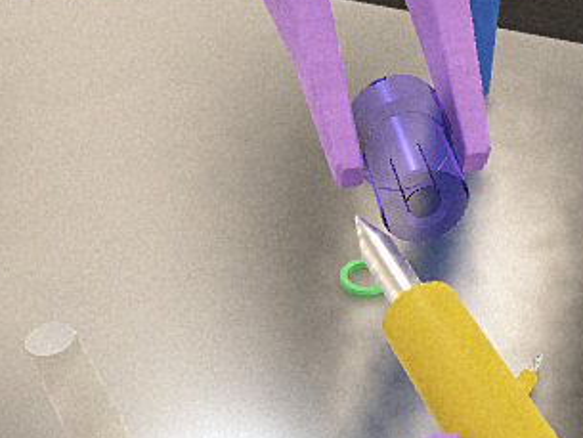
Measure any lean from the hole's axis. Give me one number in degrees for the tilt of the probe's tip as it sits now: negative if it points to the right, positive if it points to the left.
+12°
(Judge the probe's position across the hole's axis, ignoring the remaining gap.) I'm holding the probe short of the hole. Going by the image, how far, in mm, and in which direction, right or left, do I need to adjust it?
10.1 mm, right
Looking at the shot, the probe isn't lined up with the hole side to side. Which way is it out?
Left
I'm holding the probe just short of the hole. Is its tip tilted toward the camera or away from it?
Toward the camera.
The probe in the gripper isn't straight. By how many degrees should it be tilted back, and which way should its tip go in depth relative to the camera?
4°, tip away from the camera
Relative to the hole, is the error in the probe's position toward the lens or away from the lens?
Toward the lens
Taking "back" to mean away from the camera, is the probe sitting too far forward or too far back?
too far forward
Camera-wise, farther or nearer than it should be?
Nearer
